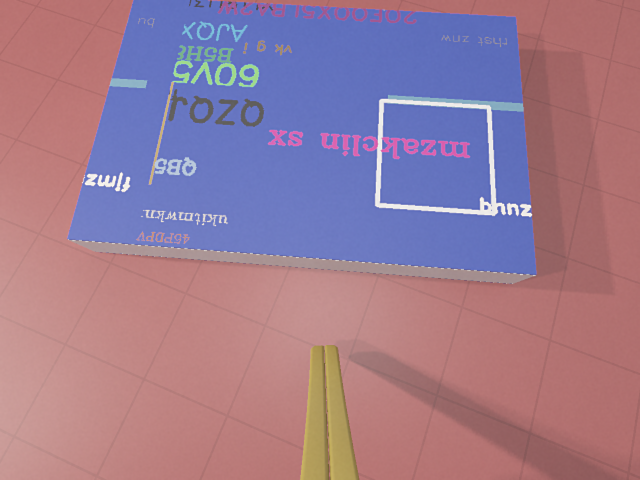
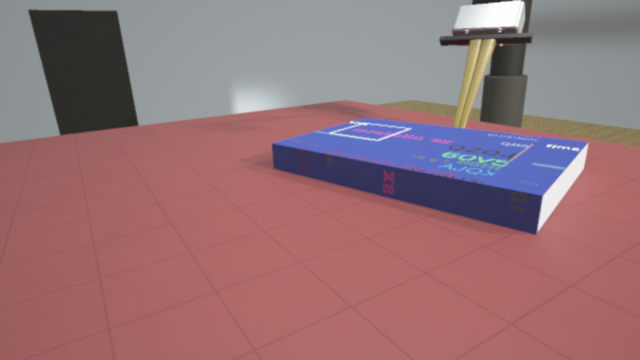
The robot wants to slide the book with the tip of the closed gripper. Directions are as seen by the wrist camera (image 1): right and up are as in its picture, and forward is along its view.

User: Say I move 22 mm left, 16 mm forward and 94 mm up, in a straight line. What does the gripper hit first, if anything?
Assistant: The book

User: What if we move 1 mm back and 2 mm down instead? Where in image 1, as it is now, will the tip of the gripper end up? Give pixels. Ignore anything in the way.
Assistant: [325, 354]

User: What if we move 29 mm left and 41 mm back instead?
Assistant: [239, 383]
